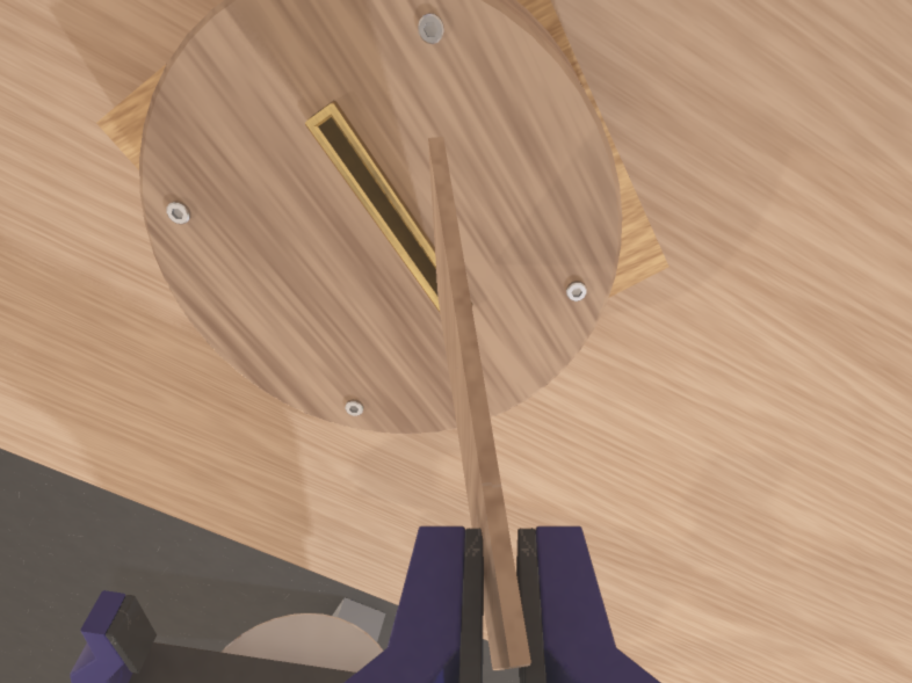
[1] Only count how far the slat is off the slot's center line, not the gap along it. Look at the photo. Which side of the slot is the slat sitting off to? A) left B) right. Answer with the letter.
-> B

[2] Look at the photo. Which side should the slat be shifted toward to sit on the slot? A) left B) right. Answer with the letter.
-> A

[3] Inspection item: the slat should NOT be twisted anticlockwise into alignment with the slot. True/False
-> False

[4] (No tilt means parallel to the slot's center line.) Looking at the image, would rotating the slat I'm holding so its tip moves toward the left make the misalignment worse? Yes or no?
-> Yes

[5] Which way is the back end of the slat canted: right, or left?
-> It's canted right.

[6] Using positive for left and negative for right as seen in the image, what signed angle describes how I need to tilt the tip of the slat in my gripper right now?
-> -17°

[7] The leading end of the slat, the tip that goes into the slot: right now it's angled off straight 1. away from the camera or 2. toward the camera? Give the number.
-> 2

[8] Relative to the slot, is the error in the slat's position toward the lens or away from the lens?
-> Toward the lens

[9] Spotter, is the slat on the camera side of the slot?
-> Yes
